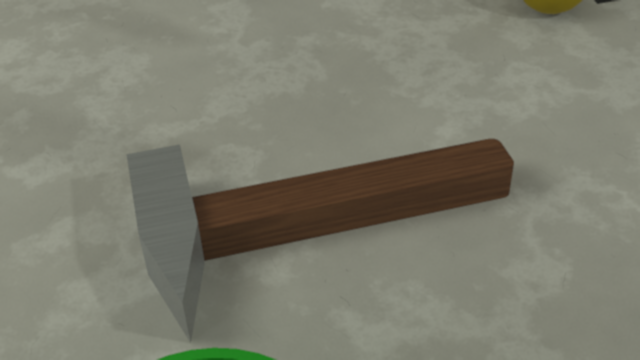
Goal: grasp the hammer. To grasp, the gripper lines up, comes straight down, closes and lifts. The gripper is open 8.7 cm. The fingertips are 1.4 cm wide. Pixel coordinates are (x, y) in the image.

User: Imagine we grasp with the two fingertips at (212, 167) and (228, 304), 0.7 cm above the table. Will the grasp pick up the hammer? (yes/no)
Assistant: yes
